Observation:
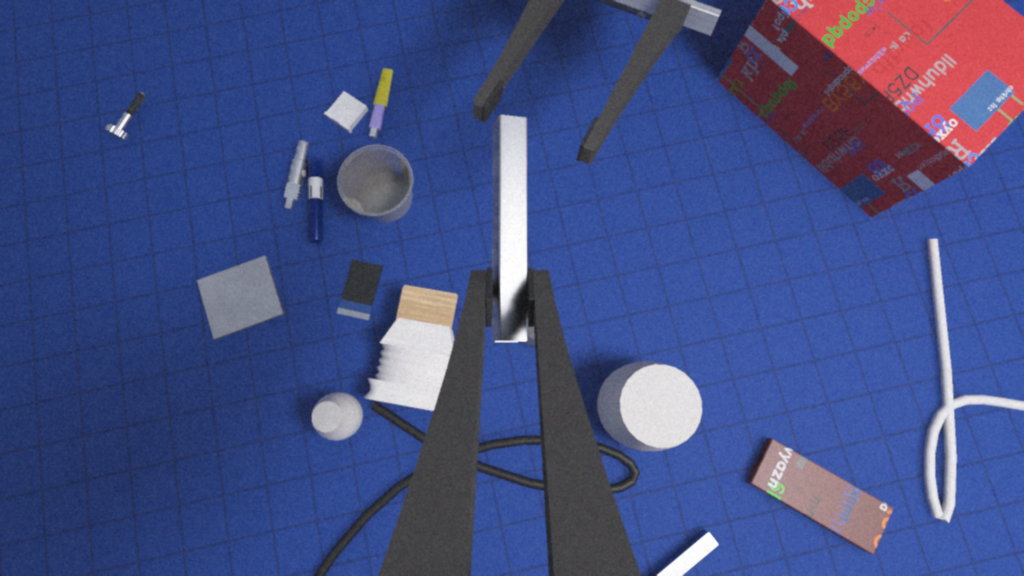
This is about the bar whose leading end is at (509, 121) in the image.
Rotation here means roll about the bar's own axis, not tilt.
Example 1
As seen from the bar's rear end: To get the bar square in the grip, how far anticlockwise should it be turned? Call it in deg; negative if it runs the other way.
16

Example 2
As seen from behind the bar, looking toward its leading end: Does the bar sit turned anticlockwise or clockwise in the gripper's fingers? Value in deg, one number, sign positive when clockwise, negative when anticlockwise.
16
